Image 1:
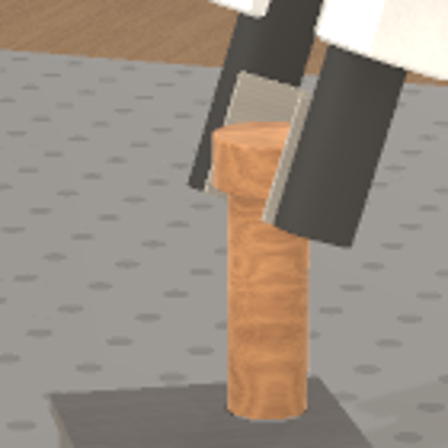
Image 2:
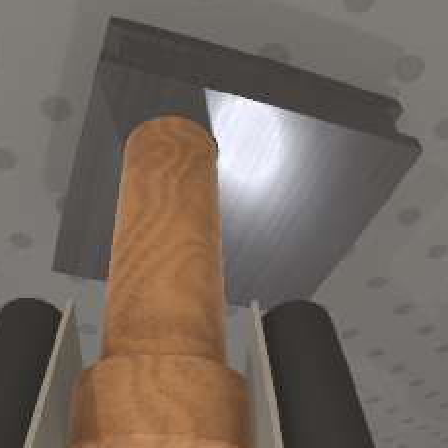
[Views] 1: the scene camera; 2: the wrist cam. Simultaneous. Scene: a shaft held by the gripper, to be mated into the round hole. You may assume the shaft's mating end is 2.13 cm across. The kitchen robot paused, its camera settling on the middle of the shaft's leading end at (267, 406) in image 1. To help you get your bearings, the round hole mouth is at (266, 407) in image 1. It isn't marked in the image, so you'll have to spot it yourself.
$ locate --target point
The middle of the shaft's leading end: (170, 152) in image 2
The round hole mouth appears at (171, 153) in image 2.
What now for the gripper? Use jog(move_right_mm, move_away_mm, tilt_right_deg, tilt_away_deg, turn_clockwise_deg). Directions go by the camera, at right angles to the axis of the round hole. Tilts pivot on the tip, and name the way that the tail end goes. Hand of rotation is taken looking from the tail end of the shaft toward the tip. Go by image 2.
jog(0.2, 0.3, 0, 0, 0)
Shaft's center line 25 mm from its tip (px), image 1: (268, 315)
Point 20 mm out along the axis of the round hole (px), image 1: (267, 334)
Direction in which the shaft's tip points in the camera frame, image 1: [-0.02, 0.91, 0.42]
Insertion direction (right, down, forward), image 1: [-0.02, 0.91, 0.42]
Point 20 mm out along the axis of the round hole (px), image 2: (169, 216)
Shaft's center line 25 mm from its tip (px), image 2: (167, 234)
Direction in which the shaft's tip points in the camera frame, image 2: [0.01, -0.67, 0.74]
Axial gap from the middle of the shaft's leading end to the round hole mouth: 0.2 mm
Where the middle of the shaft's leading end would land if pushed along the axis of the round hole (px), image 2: (170, 152)
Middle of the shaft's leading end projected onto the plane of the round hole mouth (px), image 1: (267, 406)
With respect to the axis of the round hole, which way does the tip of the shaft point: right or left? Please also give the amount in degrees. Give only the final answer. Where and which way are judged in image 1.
Right, 0.1°
